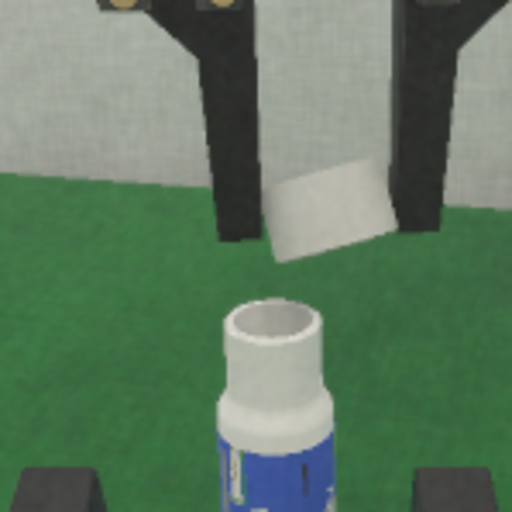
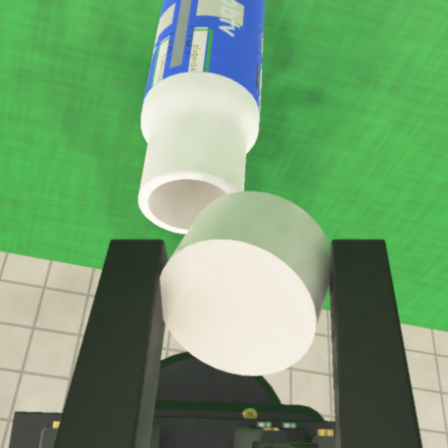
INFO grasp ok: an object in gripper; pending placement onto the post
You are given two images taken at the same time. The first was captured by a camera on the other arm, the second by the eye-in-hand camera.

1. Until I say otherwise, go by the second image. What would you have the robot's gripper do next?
Tilt the object's back end 15° right and 21° farther from the camera, pivoting on its leading end. Move the object 11.4 mm left and 4.8 mm farther from the camera. Then guide it straight on.
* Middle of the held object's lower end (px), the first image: (337, 246)
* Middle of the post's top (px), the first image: (273, 319)
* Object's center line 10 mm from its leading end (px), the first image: (322, 191)
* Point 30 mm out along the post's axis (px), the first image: (268, 154)
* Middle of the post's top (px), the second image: (190, 205)
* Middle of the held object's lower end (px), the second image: (260, 254)
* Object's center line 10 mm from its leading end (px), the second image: (241, 296)
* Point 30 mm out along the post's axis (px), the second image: (169, 385)
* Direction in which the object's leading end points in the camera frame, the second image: [0.23, -0.38, 0.90]
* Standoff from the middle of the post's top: 11.7 mm
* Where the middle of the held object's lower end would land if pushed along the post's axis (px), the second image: (262, 192)
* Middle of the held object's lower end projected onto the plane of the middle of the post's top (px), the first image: (337, 307)
